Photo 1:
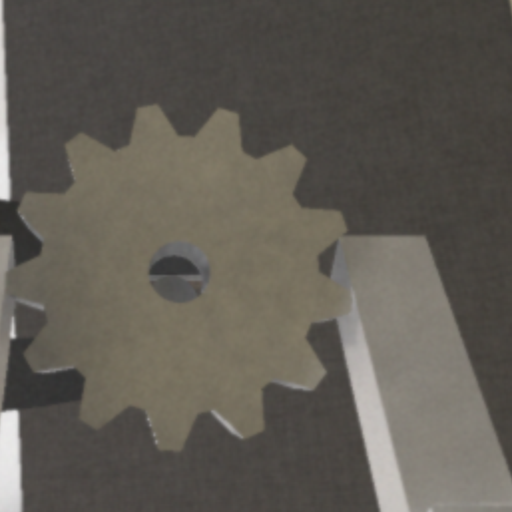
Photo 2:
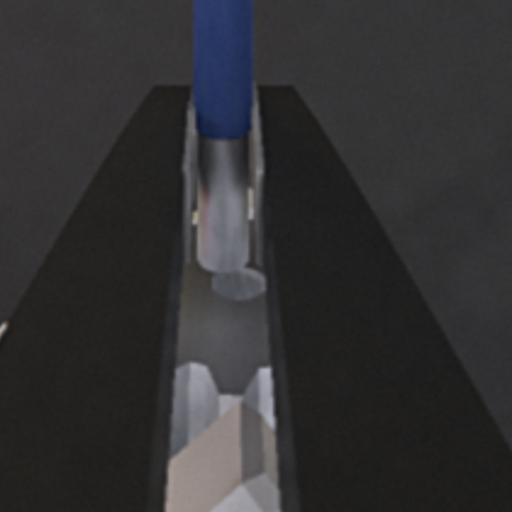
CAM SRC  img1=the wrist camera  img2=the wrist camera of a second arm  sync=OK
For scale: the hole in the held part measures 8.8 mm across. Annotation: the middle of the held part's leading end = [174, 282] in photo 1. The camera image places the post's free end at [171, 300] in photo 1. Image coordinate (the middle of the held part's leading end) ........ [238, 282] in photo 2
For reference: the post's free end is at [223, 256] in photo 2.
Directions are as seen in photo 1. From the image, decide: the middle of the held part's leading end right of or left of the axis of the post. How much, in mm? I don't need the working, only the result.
0.0 mm
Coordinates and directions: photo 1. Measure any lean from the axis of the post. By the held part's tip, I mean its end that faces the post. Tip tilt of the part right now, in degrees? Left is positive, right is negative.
-3°
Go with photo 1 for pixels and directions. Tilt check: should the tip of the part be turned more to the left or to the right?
left
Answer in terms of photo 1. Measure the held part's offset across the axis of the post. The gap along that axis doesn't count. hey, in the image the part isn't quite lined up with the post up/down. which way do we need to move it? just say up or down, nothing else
down
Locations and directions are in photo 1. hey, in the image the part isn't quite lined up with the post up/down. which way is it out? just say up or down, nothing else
up
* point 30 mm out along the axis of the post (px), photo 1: [195, 281]
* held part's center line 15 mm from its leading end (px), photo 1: [179, 272]
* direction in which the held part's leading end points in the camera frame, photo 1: [0.00, 0.16, 0.99]
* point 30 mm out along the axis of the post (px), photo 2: [222, 452]
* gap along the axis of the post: 4.0 mm
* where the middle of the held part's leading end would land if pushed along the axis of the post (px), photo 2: [239, 256]
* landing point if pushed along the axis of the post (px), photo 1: [171, 285]
